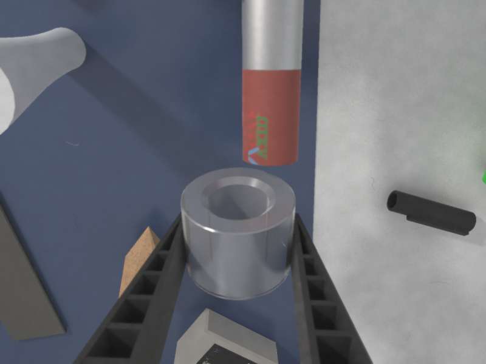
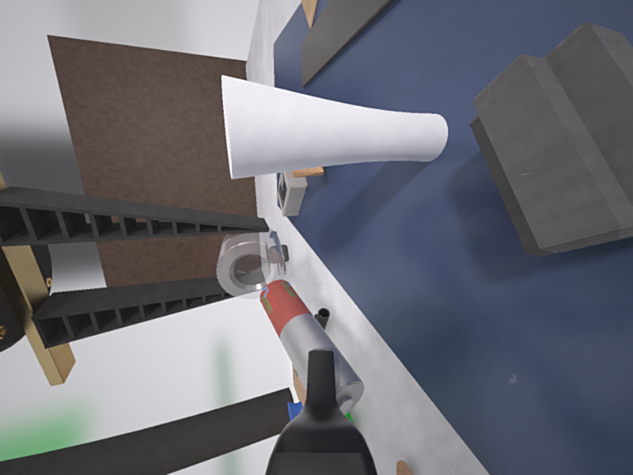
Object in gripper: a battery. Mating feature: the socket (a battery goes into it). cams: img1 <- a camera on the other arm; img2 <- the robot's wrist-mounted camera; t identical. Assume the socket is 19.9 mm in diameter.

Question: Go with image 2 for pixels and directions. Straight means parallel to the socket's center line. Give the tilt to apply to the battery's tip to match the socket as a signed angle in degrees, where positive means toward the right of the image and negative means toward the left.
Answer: +16°
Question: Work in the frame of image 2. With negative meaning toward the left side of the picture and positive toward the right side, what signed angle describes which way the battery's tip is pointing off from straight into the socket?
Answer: -16°
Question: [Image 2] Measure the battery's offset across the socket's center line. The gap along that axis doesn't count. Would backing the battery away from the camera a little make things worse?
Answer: Yes
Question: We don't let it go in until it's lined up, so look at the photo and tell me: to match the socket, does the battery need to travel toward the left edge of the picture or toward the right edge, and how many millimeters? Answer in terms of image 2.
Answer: Toward the left edge, 11.7 mm
